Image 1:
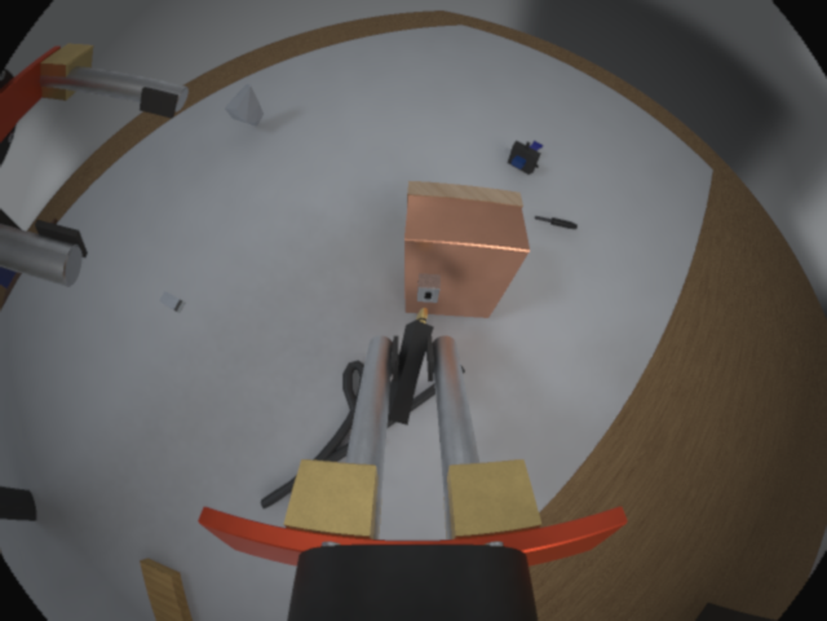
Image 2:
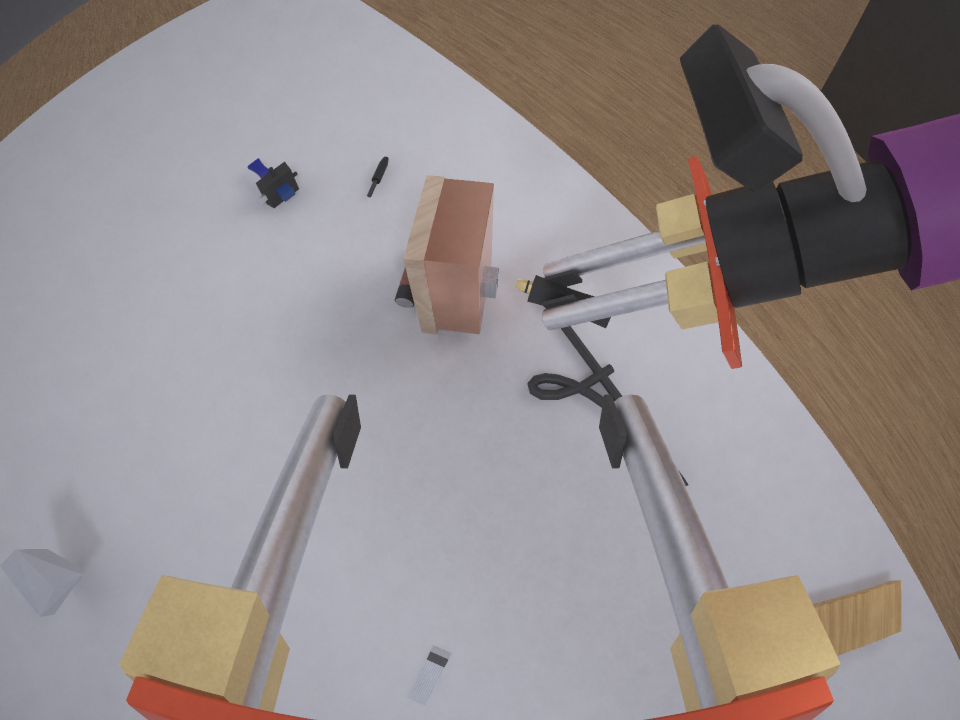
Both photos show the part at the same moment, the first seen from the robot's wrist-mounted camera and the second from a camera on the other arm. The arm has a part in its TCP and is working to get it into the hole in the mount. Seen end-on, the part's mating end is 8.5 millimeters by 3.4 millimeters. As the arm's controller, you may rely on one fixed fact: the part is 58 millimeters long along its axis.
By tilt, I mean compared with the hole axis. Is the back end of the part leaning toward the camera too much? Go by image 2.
Yes
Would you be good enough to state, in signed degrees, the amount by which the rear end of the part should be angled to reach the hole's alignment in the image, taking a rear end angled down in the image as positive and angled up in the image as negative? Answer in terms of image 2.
-11°
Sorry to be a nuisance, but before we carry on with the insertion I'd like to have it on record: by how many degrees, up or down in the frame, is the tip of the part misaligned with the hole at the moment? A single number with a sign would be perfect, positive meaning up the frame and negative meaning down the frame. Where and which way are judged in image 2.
+11°
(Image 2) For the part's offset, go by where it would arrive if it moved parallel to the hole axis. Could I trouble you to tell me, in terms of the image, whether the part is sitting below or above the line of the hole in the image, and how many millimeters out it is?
Above, 1.5 mm
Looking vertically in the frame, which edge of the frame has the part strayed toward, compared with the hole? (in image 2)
The top edge
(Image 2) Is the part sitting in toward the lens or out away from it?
in
